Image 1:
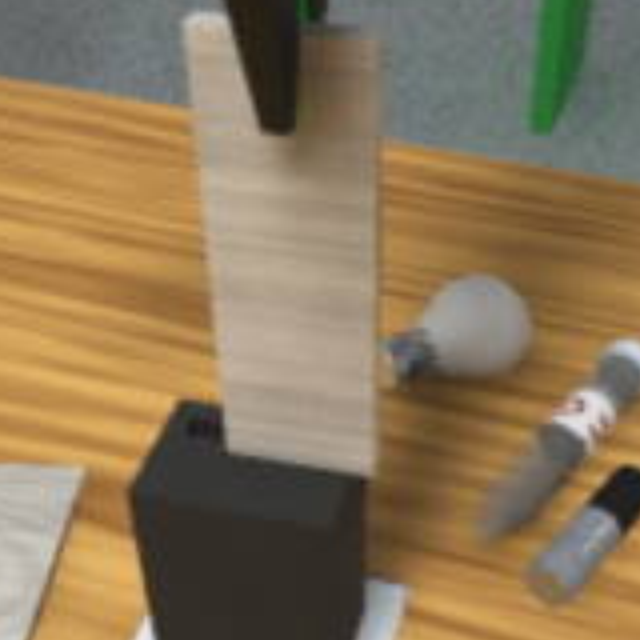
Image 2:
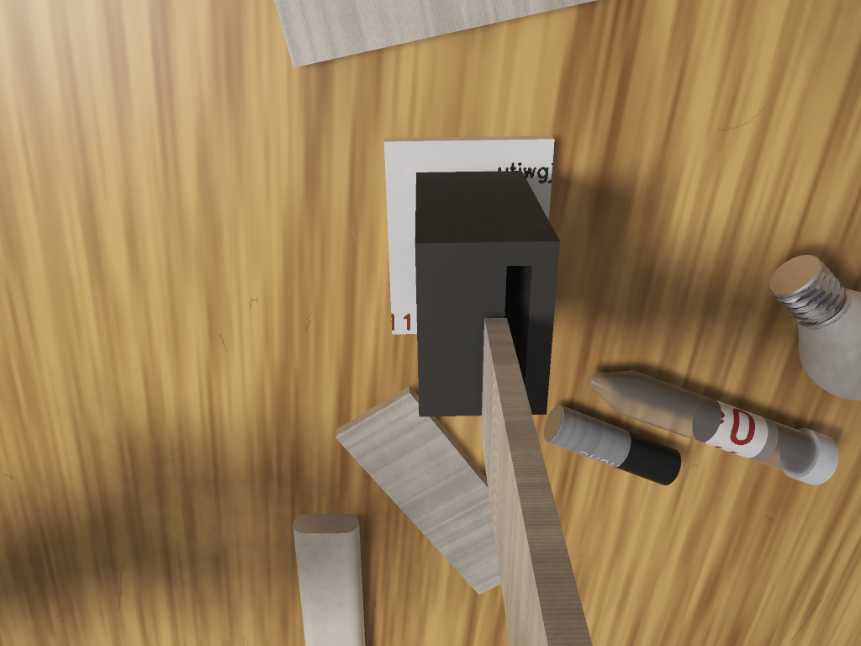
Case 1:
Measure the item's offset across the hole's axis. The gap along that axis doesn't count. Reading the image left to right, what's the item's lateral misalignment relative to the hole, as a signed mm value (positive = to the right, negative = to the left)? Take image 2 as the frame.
-8 mm
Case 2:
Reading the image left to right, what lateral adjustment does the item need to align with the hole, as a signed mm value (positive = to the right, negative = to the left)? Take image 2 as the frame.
+8 mm
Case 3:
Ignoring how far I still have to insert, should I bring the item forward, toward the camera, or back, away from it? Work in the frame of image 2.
I should bring it forward.
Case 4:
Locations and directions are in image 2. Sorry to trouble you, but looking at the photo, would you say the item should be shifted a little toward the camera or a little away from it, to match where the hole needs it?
toward
